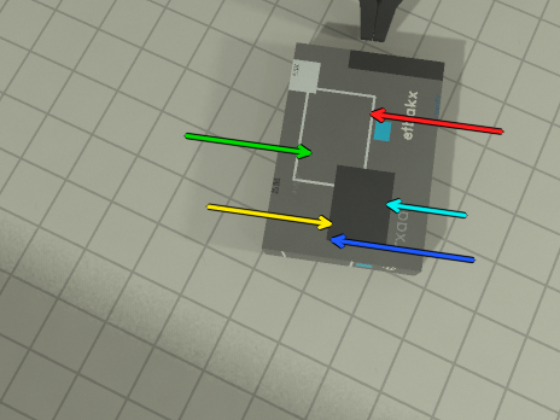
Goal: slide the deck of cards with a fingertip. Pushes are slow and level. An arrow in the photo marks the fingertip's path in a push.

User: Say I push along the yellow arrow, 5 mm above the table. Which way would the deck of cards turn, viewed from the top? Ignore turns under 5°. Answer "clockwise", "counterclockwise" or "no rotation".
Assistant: counterclockwise
